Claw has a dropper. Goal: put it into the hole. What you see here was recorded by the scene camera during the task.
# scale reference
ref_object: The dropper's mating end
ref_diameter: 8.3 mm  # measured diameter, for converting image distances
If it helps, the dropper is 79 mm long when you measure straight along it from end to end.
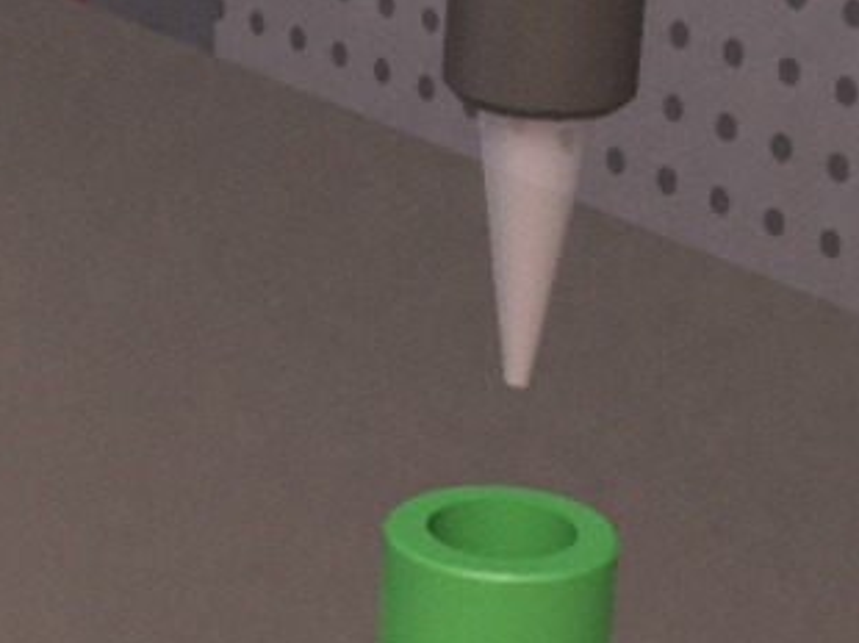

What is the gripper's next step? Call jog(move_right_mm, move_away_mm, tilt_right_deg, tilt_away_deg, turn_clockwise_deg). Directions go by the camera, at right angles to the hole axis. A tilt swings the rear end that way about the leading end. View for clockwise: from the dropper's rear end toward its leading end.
jog(-0.3, -0.3, 0, 0, 0)
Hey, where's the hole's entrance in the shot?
[502, 528]
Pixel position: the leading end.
[517, 382]
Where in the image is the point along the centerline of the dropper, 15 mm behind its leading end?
[532, 172]
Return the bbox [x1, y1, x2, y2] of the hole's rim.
[426, 499, 577, 559]
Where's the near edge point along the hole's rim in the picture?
[500, 558]
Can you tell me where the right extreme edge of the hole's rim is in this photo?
[578, 534]
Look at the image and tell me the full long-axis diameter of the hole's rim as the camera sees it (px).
151
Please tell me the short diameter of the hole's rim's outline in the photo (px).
59
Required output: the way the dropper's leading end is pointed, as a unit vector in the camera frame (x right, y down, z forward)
[-0.07, 0.95, 0.29]
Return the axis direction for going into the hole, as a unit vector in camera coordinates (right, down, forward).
[-0.07, 0.95, 0.30]
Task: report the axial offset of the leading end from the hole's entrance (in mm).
10.7
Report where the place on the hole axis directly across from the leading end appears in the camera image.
[513, 383]
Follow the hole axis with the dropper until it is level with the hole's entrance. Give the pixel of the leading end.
[506, 527]
